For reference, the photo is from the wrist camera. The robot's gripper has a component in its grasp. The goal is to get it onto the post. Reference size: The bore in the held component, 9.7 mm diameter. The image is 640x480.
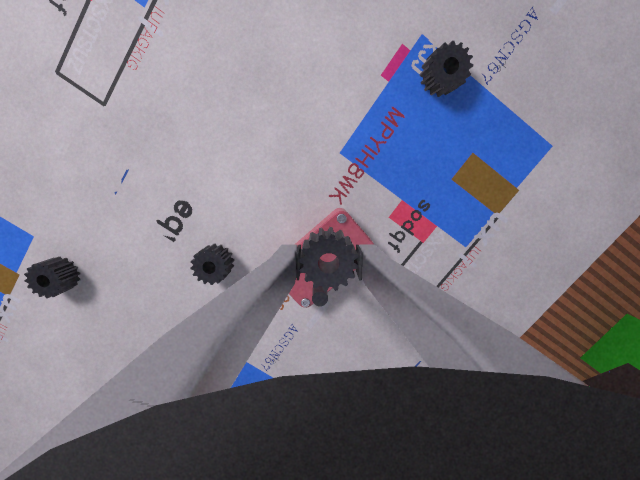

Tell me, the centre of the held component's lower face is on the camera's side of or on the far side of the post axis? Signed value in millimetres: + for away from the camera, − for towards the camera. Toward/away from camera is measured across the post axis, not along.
-26
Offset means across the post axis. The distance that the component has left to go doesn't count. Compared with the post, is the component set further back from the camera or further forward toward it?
Further forward
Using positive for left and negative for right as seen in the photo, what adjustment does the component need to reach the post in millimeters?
+5 mm
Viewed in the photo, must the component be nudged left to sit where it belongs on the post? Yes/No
Yes
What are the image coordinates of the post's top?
(320, 299)
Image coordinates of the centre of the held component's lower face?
(327, 253)
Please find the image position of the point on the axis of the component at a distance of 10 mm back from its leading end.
(328, 258)
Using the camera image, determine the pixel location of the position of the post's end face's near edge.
(319, 291)
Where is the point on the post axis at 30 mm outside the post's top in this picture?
(320, 329)
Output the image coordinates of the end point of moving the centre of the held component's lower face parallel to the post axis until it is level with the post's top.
(327, 252)
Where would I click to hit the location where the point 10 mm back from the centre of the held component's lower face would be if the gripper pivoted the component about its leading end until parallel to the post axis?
(328, 258)
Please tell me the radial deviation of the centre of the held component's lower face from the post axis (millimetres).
26
